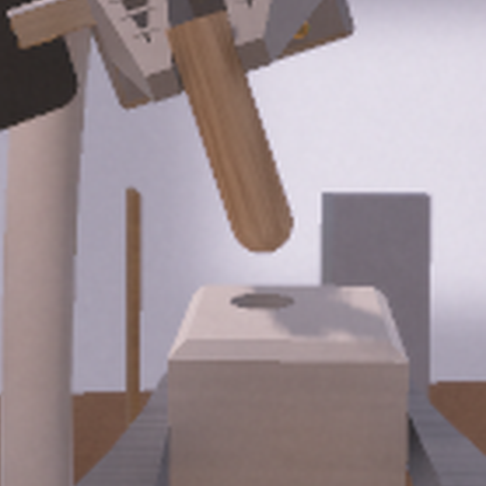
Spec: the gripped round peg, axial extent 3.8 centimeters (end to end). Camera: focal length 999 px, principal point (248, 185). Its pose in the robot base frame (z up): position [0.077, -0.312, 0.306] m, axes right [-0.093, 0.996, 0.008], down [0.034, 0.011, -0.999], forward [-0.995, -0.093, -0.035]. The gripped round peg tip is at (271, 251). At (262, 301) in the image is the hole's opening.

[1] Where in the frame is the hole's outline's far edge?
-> (262, 293)
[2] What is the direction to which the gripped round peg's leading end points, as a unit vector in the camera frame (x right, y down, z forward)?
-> [0.31, 0.94, 0.13]
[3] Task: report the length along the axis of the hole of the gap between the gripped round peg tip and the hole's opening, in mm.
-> 7 mm
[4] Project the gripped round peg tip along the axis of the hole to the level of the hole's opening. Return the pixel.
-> (271, 295)
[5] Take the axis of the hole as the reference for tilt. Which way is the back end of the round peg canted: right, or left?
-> It's canted left.
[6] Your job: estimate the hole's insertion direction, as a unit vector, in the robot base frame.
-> [-0.11, 0.00, -0.99]
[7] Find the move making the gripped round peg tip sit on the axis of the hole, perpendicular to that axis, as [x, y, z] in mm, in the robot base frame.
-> [3.6, -1.2, -0.4]
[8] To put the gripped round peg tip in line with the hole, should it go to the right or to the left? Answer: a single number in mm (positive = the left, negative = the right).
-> 1
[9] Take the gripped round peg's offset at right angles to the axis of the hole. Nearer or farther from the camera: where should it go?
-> nearer
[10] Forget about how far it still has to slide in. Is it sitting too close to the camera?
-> No
